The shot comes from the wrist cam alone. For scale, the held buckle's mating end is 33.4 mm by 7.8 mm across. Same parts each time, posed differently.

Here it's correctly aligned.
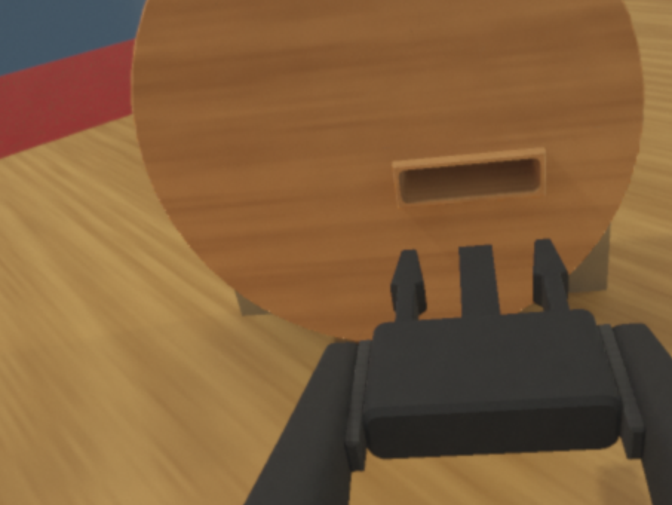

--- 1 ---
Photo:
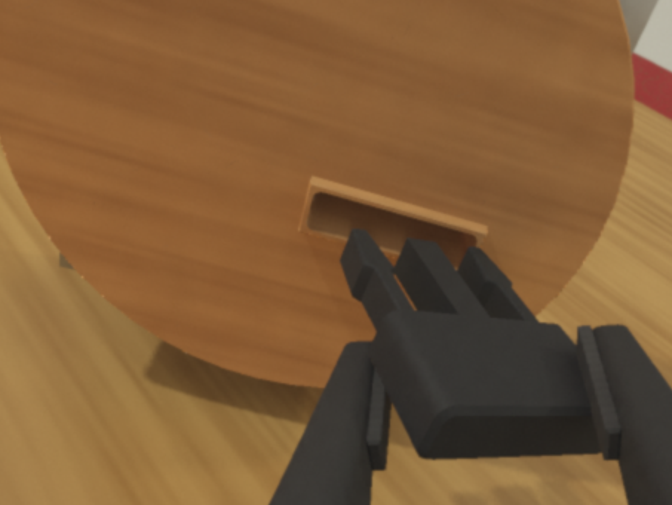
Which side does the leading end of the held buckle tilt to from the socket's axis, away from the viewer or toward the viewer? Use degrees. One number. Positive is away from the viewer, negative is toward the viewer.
-4
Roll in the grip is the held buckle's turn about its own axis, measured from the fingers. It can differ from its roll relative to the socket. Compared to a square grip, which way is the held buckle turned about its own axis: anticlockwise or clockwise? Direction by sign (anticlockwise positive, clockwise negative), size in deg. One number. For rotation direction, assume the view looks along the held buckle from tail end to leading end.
-31
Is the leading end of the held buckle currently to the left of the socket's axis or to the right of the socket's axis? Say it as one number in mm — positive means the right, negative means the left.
4.6
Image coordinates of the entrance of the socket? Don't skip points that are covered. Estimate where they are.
(392, 232)
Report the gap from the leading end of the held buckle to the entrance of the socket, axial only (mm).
6.4 mm

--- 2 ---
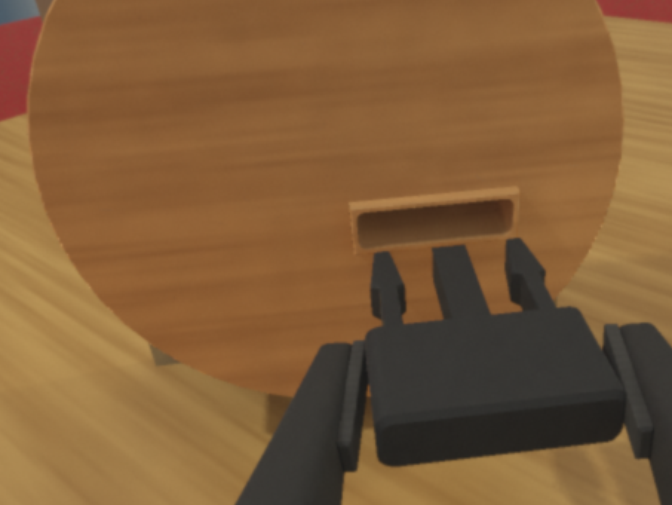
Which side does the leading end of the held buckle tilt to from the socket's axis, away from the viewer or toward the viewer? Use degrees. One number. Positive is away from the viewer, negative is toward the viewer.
0
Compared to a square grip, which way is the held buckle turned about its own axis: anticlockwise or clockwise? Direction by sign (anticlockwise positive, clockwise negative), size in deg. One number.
-4
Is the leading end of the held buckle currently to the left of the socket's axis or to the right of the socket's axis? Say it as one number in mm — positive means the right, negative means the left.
0.1
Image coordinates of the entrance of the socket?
(435, 224)
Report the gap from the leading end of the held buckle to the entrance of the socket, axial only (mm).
15.8 mm

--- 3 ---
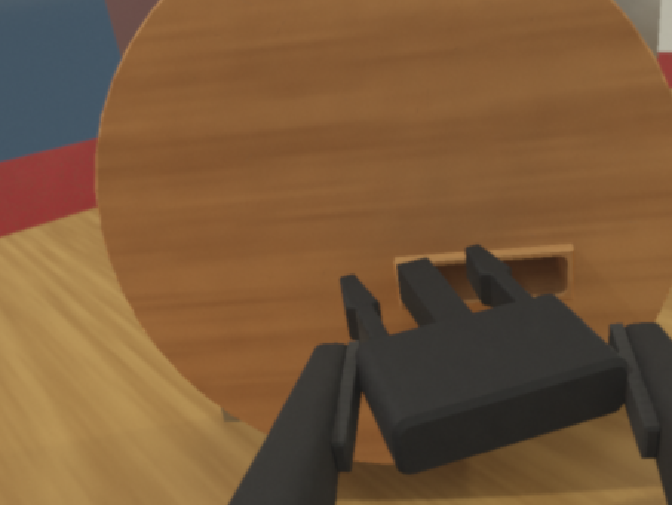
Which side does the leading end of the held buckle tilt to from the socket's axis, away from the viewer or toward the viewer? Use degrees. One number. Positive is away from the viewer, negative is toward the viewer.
-2
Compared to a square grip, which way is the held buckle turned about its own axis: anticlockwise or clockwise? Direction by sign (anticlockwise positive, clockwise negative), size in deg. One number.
-1
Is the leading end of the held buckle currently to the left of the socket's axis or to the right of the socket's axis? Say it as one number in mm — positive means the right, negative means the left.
-14.9
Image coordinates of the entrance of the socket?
(484, 281)
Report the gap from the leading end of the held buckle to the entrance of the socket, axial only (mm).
5.6 mm
